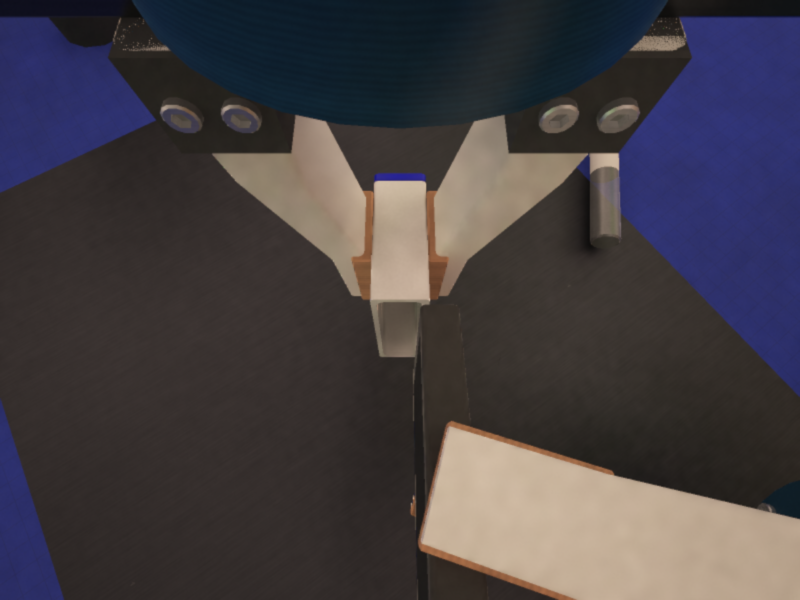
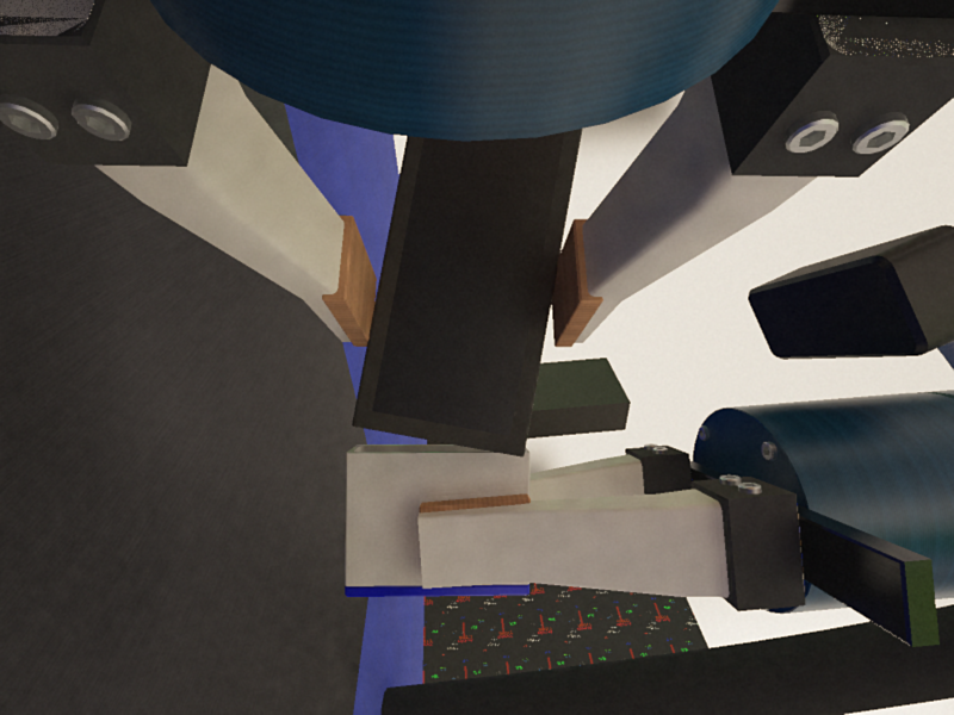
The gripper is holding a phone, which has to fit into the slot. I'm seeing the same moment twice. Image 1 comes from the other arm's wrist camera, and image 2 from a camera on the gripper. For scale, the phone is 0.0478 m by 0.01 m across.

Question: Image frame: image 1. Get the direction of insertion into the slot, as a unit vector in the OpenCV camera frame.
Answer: [0.00, -0.91, 0.41]
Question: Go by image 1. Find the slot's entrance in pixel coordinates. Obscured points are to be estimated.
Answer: (399, 334)
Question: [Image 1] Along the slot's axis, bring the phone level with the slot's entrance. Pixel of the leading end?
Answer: (431, 333)
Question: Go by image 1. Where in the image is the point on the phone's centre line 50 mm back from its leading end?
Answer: (442, 538)
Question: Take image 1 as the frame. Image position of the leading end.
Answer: (432, 347)
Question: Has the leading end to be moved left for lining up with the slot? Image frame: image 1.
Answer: Yes
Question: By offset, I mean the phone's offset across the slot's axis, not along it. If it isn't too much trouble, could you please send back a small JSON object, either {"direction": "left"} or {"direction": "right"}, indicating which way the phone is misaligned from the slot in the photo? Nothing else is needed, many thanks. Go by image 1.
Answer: {"direction": "right"}
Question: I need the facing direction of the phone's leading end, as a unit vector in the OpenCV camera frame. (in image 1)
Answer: [0.00, -0.83, 0.56]
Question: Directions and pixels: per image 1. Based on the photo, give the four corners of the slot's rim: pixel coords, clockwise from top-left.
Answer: (376, 302), (423, 302), (416, 355), (383, 355)
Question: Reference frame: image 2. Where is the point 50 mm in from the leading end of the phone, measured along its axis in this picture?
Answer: (471, 265)
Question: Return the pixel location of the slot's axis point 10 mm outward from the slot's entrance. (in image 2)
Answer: (439, 415)
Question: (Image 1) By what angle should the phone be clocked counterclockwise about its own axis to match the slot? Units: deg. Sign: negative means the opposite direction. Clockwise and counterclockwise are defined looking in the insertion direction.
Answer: +1
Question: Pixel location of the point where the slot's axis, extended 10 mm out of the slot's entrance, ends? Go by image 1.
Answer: (399, 365)
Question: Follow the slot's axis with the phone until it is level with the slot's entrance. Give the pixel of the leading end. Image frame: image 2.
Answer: (438, 454)
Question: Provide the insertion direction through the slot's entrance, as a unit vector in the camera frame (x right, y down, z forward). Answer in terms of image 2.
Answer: [0.00, 1.00, -0.02]
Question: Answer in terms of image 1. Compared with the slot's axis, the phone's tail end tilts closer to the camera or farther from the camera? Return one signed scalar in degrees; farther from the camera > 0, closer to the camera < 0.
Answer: -10
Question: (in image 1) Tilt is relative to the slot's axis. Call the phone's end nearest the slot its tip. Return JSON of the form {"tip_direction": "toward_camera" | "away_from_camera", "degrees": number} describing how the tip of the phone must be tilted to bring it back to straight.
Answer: {"tip_direction": "toward_camera", "degrees": 10}
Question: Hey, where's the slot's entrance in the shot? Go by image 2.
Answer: (439, 448)
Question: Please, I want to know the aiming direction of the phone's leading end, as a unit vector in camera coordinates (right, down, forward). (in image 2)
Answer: [-0.18, 0.98, -0.03]
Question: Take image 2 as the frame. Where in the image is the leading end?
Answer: (438, 439)
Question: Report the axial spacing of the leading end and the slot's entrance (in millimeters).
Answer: 4 mm
